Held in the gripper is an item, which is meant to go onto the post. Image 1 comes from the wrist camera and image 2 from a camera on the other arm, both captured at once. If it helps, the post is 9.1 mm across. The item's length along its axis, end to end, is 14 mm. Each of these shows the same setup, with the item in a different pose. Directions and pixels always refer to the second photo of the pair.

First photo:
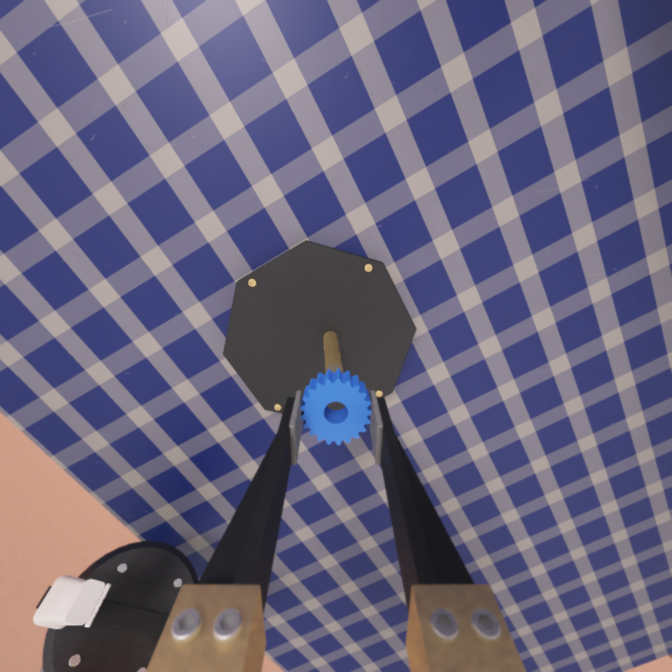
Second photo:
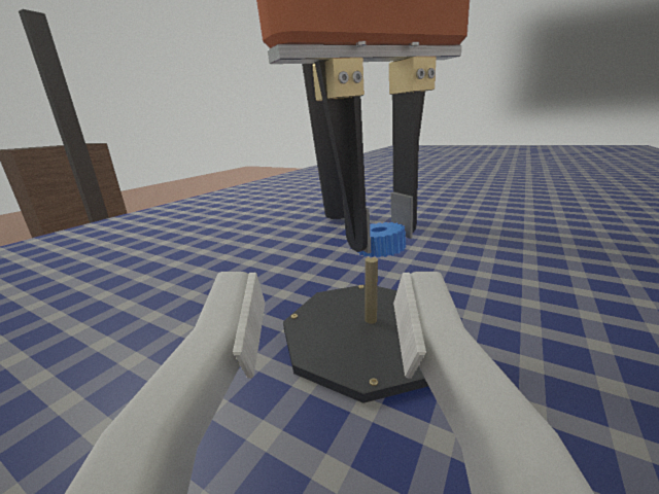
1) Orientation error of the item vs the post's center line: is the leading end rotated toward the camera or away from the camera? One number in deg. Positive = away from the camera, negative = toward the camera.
-2
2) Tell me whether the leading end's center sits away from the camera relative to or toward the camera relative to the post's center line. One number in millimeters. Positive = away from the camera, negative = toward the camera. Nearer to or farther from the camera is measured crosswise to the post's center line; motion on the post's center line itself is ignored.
-7.6
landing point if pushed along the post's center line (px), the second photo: [381, 264]
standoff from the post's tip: 11.6 mm

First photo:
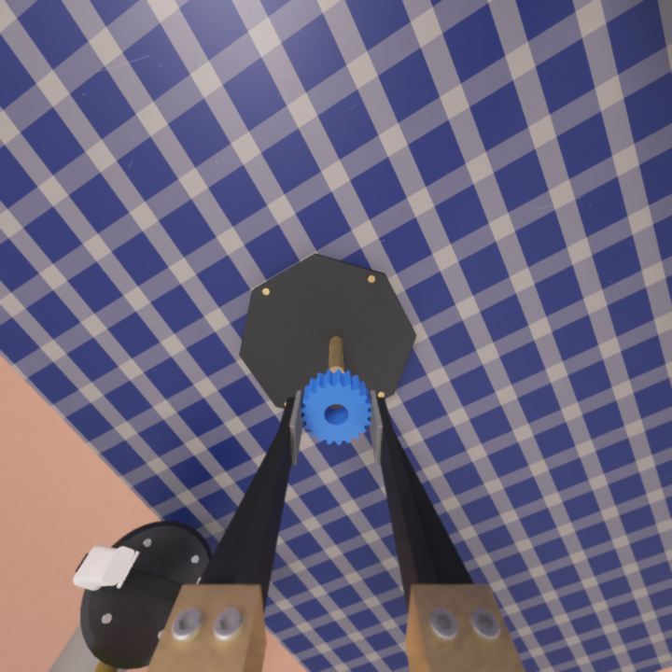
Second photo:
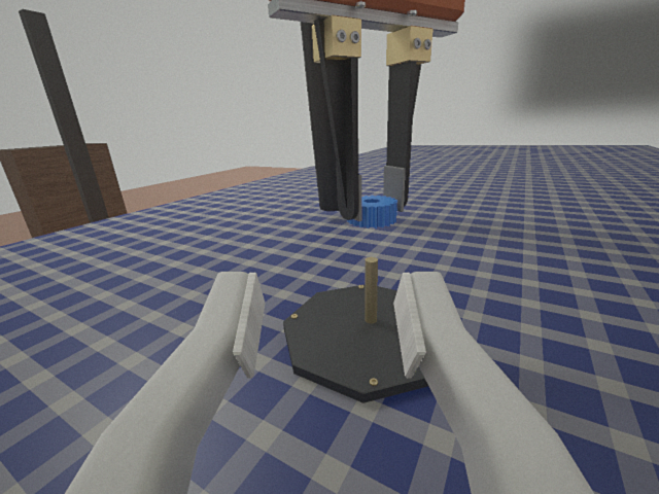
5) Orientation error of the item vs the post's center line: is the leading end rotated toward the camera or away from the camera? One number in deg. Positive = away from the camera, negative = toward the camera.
0
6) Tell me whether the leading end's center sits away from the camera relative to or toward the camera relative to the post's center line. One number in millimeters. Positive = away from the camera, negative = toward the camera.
0.0
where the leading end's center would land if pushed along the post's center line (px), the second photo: [371, 259]
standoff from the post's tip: 28.9 mm

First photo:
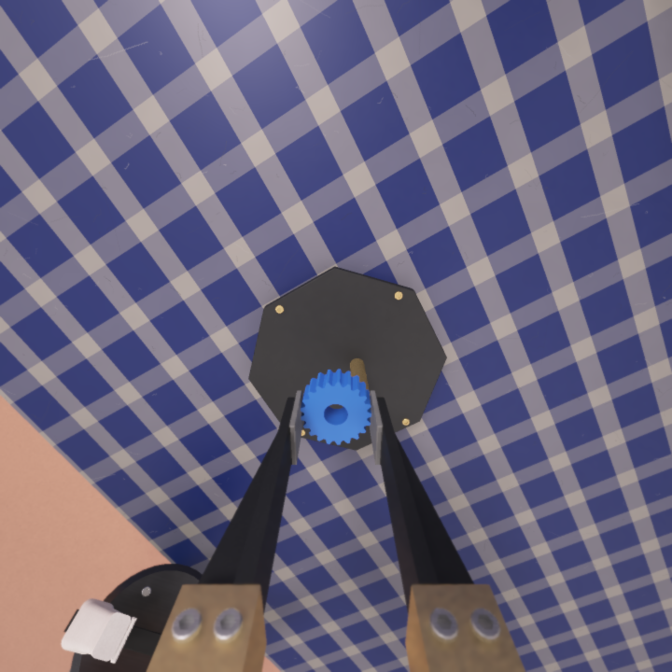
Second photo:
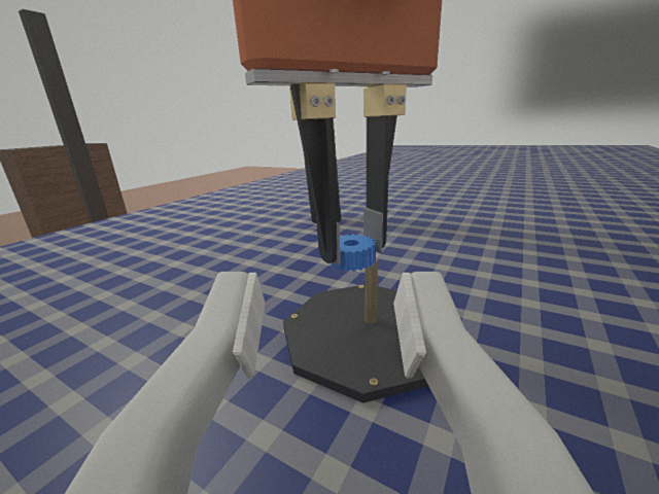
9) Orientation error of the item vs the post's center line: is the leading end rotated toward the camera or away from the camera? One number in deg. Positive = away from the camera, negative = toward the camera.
1
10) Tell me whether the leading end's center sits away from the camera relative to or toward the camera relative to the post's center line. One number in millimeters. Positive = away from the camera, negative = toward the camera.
-3.7
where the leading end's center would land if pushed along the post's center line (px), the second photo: [352, 261]
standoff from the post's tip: 0.7 mm

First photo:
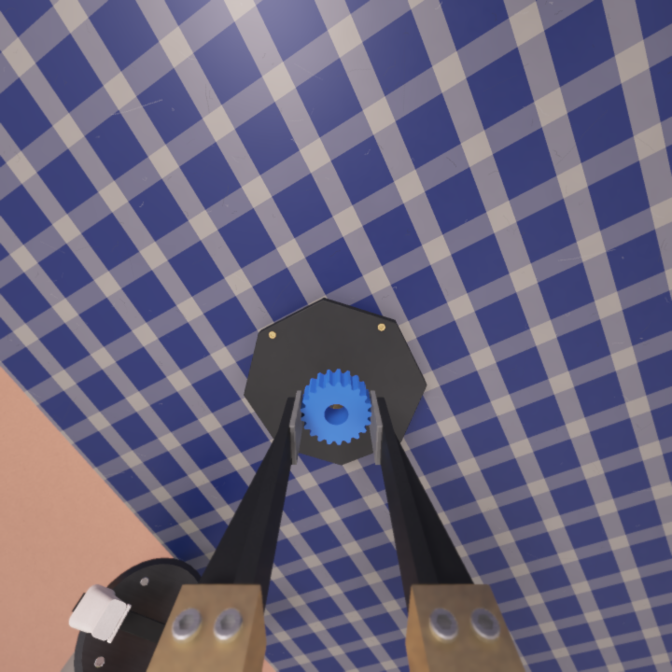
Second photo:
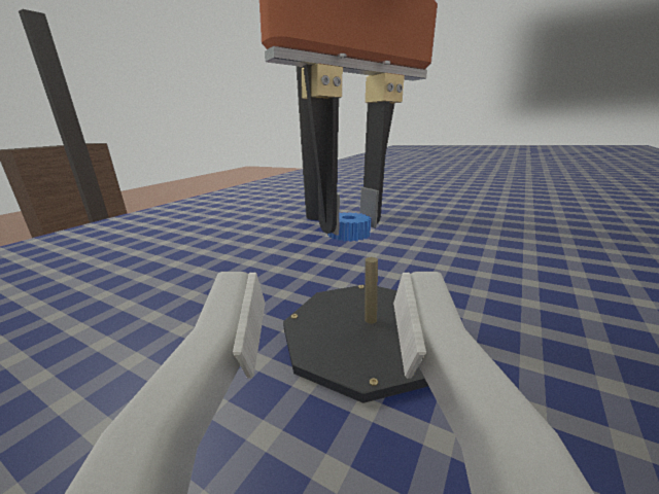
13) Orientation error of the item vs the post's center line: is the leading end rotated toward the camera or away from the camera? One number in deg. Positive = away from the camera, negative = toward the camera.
-2
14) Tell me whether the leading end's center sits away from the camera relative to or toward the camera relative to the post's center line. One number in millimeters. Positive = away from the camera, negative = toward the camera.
21.3
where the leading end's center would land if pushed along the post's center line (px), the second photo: [348, 248]
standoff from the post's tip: 11.2 mm

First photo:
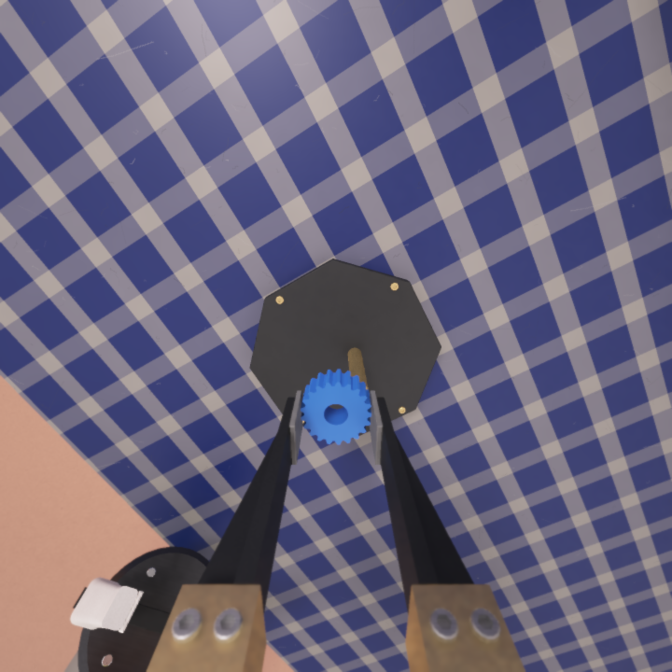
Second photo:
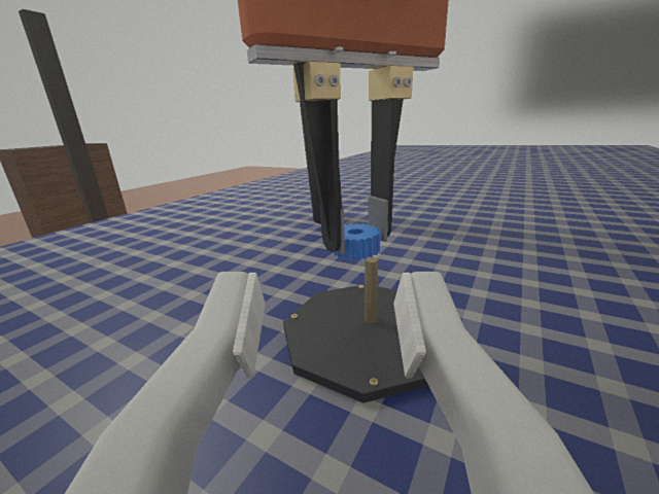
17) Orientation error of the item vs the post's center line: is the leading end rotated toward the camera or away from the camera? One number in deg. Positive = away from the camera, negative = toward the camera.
1
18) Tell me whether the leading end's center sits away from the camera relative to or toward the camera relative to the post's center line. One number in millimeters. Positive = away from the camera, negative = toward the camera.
-6.1
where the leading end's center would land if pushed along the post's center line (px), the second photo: [356, 263]
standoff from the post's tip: 9.8 mm
